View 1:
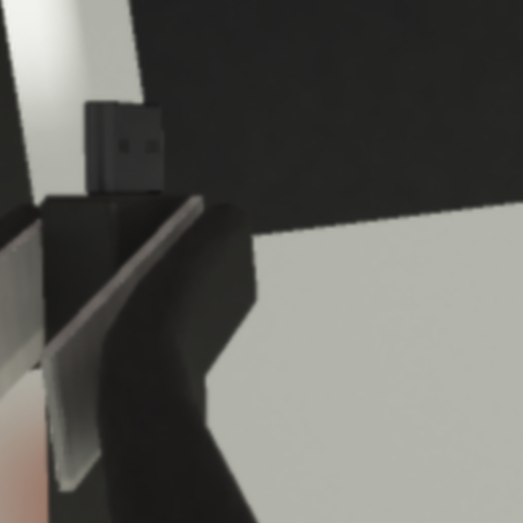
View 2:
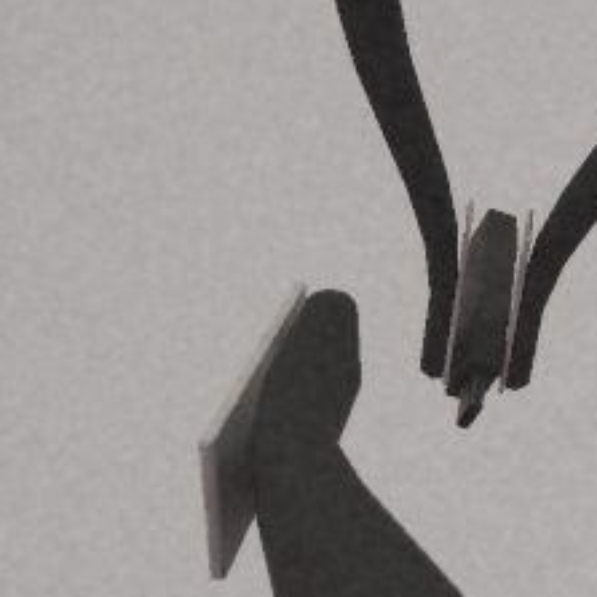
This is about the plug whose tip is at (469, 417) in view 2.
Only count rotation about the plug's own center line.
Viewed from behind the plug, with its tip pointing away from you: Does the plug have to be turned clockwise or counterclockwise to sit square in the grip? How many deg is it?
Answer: clockwise, 15 degrees
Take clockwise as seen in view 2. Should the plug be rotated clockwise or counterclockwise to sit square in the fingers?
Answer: counterclockwise
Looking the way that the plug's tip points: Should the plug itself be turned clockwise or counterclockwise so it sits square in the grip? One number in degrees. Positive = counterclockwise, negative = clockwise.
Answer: -15
